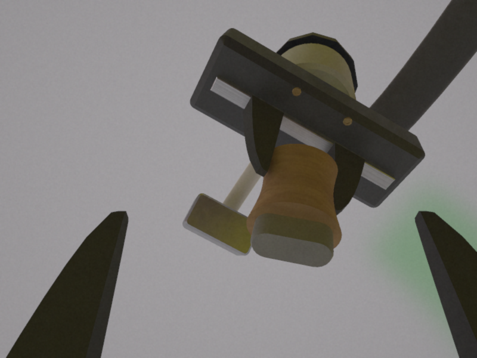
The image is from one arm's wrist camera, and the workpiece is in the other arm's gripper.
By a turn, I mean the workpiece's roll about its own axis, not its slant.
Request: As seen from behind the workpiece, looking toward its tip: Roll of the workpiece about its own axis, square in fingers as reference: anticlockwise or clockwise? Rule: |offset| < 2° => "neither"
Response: Clockwise

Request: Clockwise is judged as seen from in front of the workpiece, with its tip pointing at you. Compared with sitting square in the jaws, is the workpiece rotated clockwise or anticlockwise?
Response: Anticlockwise

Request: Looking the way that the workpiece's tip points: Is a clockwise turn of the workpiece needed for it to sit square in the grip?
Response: No
